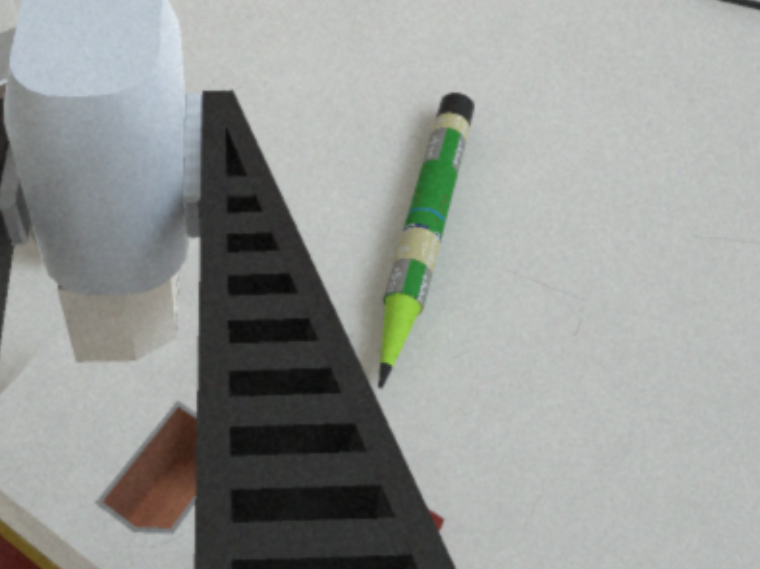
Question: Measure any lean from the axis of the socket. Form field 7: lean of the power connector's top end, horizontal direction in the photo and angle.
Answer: Right, 2°

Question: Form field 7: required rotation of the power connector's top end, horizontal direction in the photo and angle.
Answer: Left, 2°

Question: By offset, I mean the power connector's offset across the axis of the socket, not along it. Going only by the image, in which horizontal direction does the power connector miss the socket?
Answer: Rightward

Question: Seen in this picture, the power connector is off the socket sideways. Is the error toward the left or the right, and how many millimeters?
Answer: Toward the right, 0.7 mm

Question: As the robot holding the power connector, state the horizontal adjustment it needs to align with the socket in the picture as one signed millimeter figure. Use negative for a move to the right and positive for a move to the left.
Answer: +0.7 mm

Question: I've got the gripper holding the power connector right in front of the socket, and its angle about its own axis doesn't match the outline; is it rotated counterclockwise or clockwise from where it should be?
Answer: It's rotated 37° counterclockwise from where it should be.

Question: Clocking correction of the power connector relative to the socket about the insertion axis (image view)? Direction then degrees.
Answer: CW 37 deg

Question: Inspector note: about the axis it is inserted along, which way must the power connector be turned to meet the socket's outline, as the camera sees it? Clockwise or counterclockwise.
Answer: clockwise

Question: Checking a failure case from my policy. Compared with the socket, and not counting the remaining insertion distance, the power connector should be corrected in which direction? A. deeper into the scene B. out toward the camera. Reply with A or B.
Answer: B

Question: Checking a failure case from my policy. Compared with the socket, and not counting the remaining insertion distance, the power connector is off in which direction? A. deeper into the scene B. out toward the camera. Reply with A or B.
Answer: A
